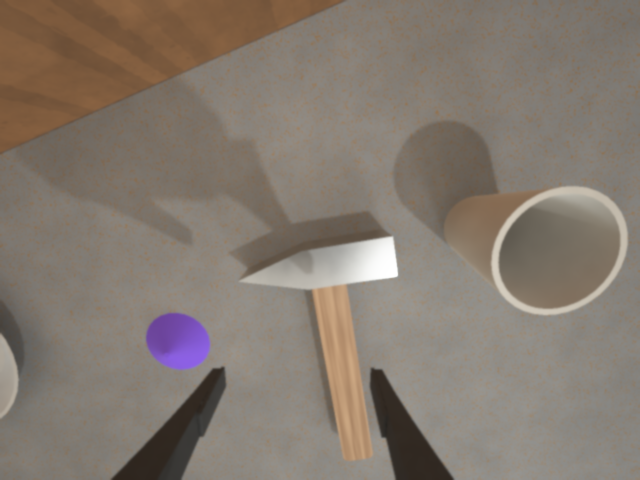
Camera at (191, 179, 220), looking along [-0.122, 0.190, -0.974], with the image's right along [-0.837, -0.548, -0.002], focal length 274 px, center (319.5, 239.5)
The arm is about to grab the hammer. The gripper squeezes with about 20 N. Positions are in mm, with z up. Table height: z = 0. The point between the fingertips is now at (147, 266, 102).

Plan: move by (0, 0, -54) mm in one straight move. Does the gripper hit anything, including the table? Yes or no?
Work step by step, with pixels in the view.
Path of the gripper's tip: (297, 376) to (304, 320)
Height above the table: 102 mm to 48 mm
Nothing is in the way.
Answer: No

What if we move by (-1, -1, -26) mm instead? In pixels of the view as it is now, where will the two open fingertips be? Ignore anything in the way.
(243, 344) and (365, 344)

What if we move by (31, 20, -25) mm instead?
(178, 345) and (300, 346)

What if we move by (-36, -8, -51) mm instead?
(302, 340) and (406, 341)

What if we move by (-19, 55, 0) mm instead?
(208, 464) and (339, 465)

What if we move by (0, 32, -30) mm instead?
(217, 378) and (332, 378)

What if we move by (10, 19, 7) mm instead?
(183, 404) and (331, 404)

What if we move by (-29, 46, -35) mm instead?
(248, 408) and (355, 409)

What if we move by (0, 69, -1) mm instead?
(166, 465) and (297, 465)
